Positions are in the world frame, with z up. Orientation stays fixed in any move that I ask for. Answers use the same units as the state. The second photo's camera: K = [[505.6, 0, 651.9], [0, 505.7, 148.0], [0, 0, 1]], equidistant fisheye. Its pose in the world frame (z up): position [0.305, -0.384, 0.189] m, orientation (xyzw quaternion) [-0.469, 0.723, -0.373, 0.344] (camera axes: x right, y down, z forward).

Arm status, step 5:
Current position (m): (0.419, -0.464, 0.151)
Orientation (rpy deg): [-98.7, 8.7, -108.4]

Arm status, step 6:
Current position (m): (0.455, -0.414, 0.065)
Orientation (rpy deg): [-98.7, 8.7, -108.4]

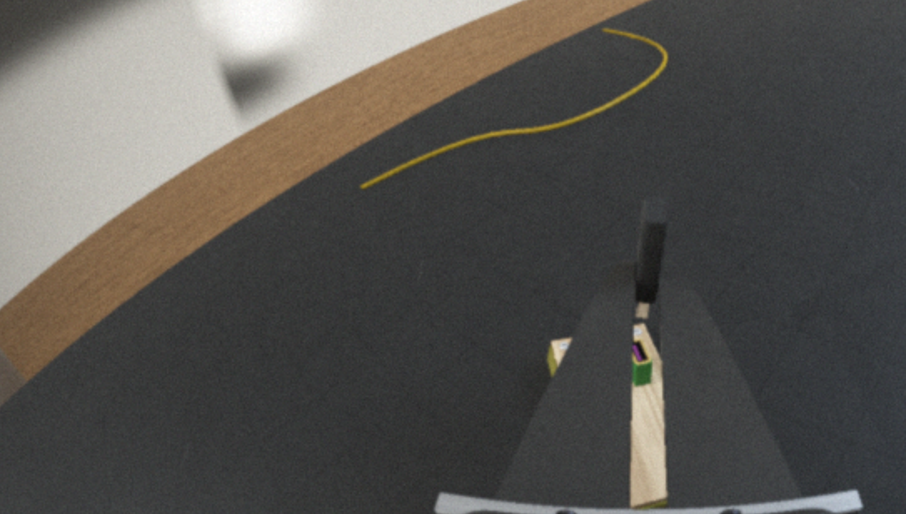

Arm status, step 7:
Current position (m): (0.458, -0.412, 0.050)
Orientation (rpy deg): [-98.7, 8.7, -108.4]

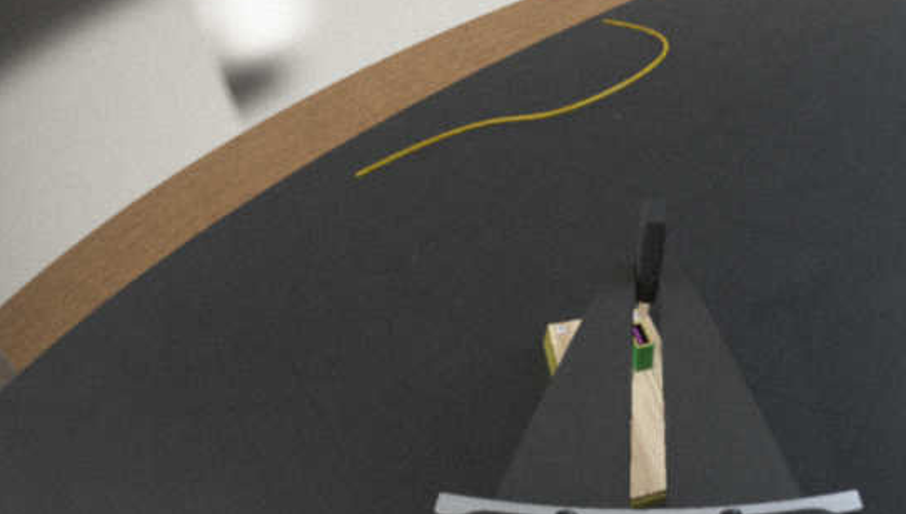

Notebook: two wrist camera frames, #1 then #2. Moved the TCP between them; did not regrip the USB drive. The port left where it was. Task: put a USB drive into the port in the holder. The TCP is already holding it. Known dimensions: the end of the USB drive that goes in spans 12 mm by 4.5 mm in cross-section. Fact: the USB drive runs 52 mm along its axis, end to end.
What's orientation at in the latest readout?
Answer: [-98.7, 8.7, -108.4]
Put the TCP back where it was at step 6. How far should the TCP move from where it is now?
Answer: (-0.003, -0.002, 0.015)
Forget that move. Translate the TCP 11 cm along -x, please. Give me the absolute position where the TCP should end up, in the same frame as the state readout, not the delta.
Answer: (0.348, -0.412, 0.050)
